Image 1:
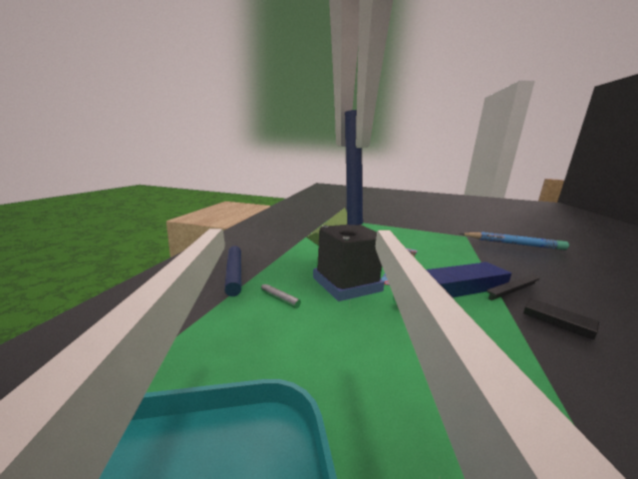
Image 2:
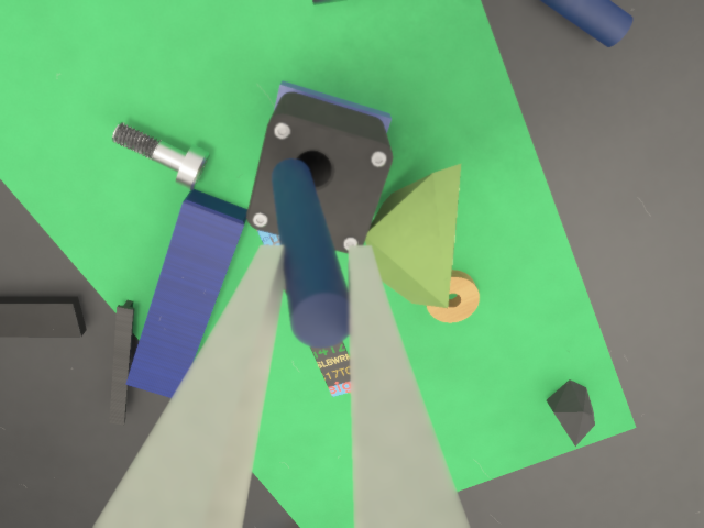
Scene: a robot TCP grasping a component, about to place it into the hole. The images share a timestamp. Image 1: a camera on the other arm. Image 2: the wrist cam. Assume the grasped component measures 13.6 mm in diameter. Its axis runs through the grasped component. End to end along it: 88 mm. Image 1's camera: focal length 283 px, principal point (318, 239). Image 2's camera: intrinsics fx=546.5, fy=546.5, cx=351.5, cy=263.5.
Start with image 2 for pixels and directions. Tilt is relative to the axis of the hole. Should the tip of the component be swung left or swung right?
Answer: It should be swung right.

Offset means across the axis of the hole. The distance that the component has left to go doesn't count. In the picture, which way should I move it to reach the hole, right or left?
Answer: right

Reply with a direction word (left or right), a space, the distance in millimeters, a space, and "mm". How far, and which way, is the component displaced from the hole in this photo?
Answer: left 6.9 mm
